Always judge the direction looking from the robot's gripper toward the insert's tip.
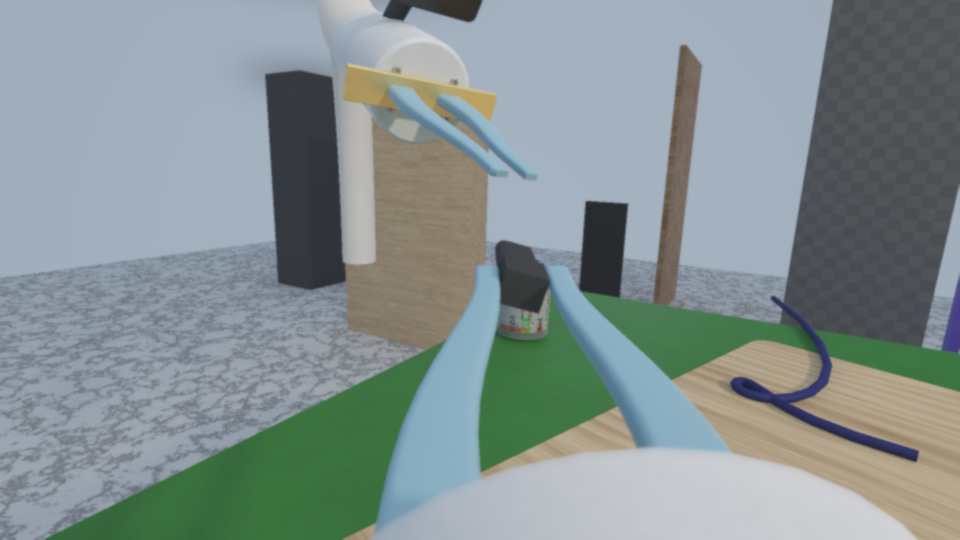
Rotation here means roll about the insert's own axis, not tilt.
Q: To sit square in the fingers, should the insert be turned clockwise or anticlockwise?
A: Anticlockwise
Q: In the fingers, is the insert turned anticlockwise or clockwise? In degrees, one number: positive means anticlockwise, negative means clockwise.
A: -16
